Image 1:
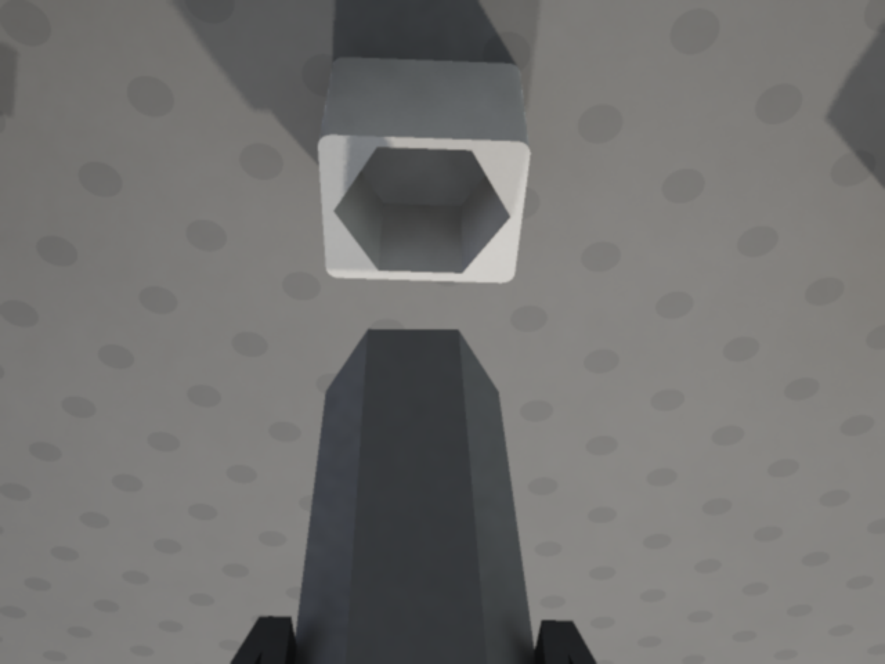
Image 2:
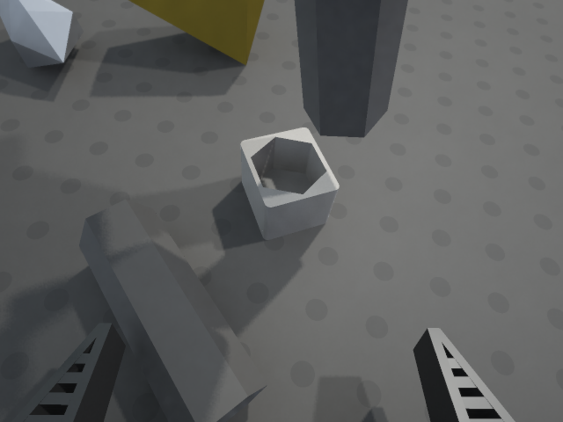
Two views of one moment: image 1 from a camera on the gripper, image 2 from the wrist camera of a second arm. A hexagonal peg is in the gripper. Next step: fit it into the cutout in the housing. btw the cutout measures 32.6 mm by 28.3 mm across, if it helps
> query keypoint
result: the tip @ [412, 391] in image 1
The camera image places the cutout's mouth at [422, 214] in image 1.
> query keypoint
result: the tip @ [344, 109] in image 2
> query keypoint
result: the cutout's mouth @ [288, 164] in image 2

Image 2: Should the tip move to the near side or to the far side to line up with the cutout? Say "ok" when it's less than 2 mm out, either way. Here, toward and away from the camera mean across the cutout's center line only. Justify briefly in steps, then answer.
Image 2: tip at [344, 109], cutout at [288, 164]
Image 1: tip at [412, 391], cutout at [422, 214]
Let g be the gap along the axis, d the offset away from image 2's camera, and s the offset to the right in image 2
s ≈ 17.1 mm
In image 2 it looks 23.0 mm out along the axis: 0.64 g + 0.76 d - 0.07 s = 23.0
In image 1 it looks -0.9 mm across the axis (right is positive): 0.85 d - 0.53 s = -0.9
Solving: g = 26.4 mm, d = 9.6 mm
Answer: Near side

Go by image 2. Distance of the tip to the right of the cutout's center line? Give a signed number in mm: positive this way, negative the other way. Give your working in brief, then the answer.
Tip at [344, 109], cutout at [288, 164]
Gap along the axis ≈ 26.0 mm
Pushed straight in, it lands at [331, 155]
Its miss has a component of 40.1 px right
Scale that way ≈ 2.34 px/mm
Offset = 40.1 / 2.34 = 17.1 mm
Answer: 17.1

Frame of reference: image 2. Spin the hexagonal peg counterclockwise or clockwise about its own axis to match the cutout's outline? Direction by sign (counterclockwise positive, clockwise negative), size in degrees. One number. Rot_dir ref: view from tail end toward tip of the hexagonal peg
-1

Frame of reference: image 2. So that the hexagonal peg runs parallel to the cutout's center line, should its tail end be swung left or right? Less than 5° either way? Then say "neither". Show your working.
Tip at [344, 109]
30 mm back along its center line: [348, 35]
If it were straight, that would be at [366, 32]
The difference has a component of 17.5 px left
At about 3.33 px/mm, that's 17.5 / 3.33 = 5.3 mm
Its tail end leans asin(5.3 / 30) = 10° that way, so its tip points right
Answer: Right

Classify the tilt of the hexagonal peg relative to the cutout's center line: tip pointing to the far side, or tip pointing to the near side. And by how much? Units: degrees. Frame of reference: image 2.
Far side, 5°
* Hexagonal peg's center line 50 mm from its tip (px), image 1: [414, 623]
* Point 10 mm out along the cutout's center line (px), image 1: [421, 248]
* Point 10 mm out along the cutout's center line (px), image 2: [290, 148]
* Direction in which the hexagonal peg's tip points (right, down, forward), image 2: [0.12, 0.49, 0.86]
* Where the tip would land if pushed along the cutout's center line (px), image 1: [415, 293]
